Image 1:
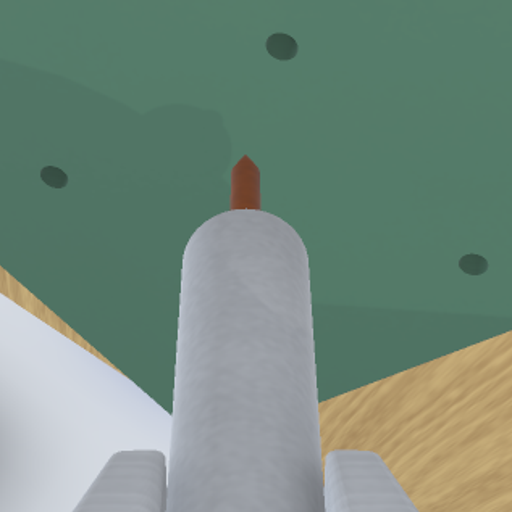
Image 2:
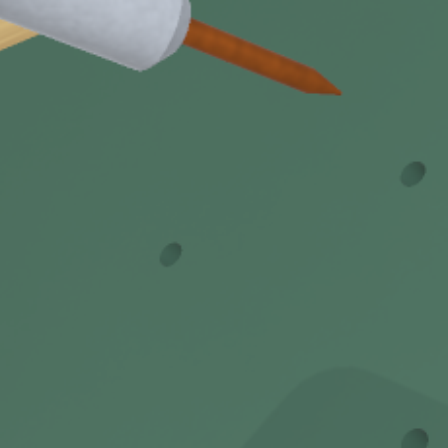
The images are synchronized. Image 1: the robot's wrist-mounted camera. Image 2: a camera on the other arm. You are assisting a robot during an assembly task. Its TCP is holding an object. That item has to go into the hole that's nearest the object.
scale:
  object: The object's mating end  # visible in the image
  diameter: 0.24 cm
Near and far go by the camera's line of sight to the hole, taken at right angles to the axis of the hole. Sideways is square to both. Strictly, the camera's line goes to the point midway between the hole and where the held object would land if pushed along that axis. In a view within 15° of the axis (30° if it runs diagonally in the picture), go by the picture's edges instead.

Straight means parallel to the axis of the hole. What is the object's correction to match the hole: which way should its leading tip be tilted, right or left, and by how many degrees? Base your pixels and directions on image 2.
Left, 20.7 degrees

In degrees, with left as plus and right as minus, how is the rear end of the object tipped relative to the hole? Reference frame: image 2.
+20.7°

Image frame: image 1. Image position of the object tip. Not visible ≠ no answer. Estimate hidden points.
(245, 156)

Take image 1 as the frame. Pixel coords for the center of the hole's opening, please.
(281, 46)

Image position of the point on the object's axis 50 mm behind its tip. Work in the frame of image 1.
(245, 508)

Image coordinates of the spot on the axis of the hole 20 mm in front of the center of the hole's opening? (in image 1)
(233, 202)

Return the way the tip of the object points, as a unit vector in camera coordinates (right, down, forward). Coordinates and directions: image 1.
[0.00, -0.61, 0.79]

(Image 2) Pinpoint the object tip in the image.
(340, 93)

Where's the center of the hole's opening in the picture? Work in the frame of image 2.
(412, 173)

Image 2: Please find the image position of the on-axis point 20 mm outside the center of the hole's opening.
(301, 59)

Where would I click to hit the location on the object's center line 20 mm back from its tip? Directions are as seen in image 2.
(150, 16)

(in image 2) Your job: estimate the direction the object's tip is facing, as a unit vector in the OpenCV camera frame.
[0.72, 0.17, 0.68]

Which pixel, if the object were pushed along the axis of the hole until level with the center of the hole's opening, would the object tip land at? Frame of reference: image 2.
(416, 172)

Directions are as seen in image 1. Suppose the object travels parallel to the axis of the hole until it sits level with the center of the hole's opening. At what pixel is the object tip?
(279, 49)

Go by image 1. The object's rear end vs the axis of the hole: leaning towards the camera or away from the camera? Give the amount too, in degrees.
towards, 20.7°
